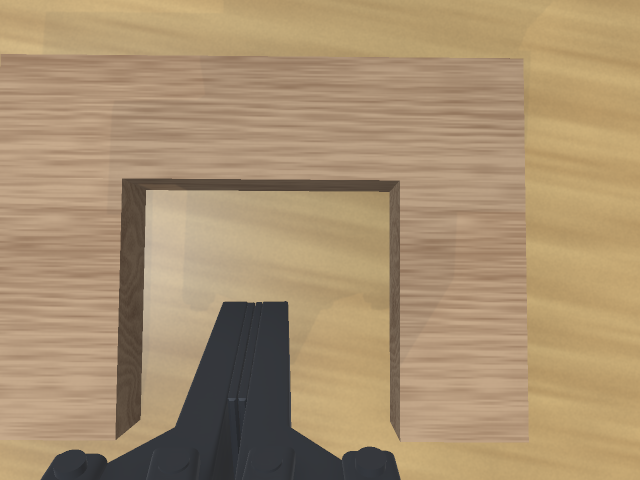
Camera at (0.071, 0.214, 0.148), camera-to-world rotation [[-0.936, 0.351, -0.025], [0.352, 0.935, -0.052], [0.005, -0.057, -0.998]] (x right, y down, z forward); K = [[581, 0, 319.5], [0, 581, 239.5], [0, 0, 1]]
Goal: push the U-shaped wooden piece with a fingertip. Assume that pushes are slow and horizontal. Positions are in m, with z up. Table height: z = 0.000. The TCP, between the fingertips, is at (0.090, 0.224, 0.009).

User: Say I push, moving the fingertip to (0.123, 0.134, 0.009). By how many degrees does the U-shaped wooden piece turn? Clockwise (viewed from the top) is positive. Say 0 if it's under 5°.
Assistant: 24

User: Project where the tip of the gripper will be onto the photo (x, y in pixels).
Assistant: (2, 41)

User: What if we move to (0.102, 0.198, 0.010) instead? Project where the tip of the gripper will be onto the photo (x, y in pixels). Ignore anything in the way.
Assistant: (170, 256)

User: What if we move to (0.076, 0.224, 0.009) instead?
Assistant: (309, 324)
